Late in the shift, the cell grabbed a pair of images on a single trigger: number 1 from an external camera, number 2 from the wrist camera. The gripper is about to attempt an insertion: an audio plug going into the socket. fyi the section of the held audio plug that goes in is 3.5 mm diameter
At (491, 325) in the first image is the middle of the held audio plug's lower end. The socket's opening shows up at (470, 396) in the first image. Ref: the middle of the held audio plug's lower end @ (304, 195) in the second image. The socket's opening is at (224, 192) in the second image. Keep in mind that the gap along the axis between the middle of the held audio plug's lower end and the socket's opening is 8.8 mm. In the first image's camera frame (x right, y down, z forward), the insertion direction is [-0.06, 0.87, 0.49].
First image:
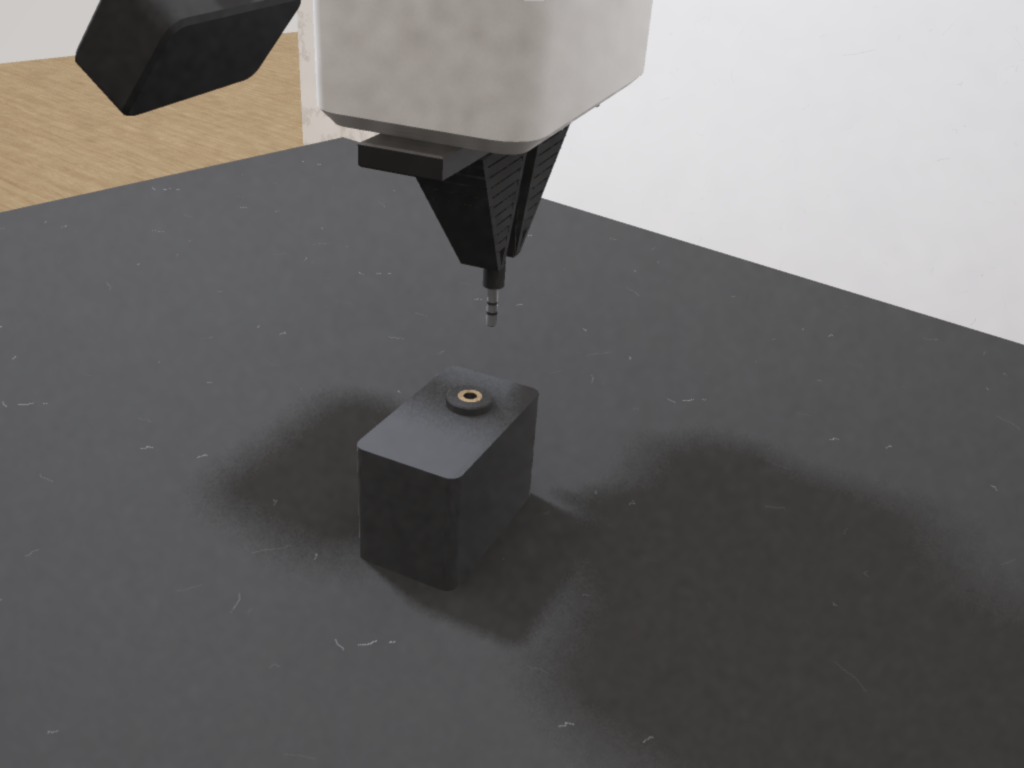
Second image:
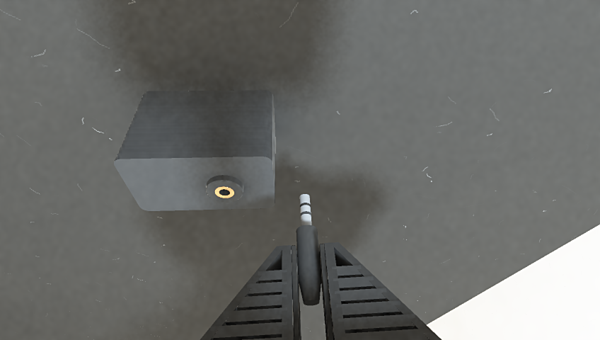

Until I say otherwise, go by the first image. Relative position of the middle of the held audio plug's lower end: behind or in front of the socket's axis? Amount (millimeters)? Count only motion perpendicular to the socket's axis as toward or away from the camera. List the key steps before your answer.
The first image: tip at (491, 325), socket at (470, 396)
The second image: tip at (304, 195), socket at (224, 192)
Let g be the gap along the axis, d the offset away from the first image's camera, and s the offset to the right in the first image
s ≈ 5.3 mm
In the first image it looks 23.2 mm out along the axis: 0.86 g + 0.51 d - 0.01 s = 23.2
In the second image it looks -1.9 mm out along the axis: 0.81 g - 0.37 d + 0.46 s = -1.9
Solving: g = 8.7 mm, d = 30.9 mm
Final answer: behind, 30.9 mm
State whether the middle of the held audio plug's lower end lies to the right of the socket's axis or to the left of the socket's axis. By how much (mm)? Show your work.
Tip at (491, 325), socket at (470, 396)
Gap along the axis ≈ 8.8 mm
Pushed straight in, it lands at (489, 349)
Its miss has a component of 17.1 px to the right
Scale that way ≈ 3.2 px/mm
Offset = 17.1 / 3.2 = 5.3 mm
Final answer: right, 5.3 mm
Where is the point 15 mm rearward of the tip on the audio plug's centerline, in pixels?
(493, 282)
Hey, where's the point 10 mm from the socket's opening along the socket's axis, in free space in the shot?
(471, 366)
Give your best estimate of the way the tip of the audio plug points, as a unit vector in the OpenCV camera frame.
[-0.06, 0.87, 0.49]
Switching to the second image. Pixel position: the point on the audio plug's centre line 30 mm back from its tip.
(309, 278)
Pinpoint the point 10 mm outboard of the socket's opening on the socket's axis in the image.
(221, 214)
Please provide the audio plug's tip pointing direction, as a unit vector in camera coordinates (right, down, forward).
[-0.05, -0.76, 0.65]
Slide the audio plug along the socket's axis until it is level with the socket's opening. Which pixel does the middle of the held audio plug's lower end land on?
(303, 176)
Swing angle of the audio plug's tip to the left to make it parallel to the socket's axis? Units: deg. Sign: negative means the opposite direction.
0
